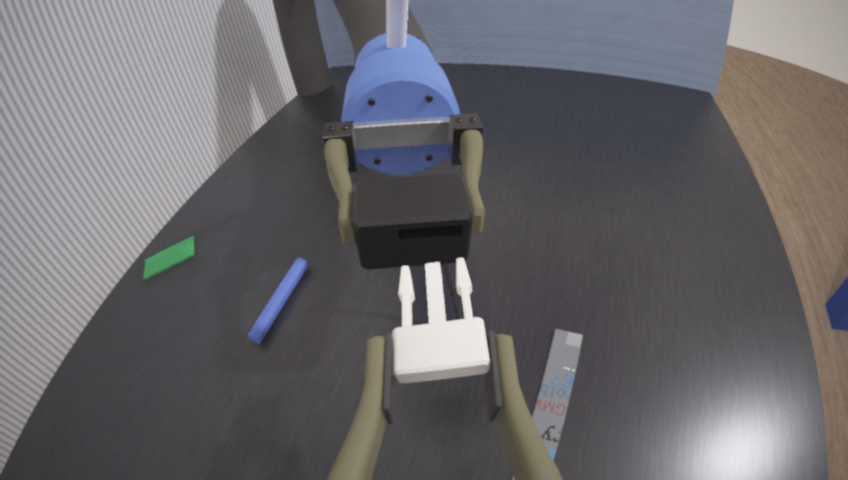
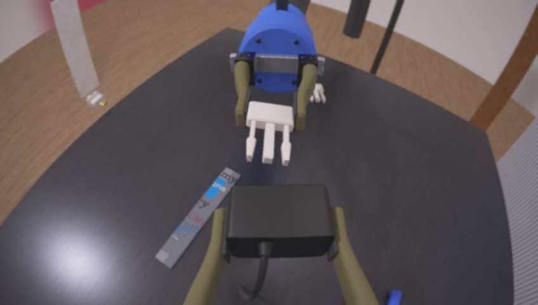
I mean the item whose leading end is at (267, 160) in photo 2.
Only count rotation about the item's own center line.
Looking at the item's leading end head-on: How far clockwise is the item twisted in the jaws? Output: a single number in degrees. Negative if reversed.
9

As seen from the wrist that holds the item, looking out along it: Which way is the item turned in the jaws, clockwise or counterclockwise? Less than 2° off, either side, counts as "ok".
Counterclockwise

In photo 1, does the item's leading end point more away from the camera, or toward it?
Away
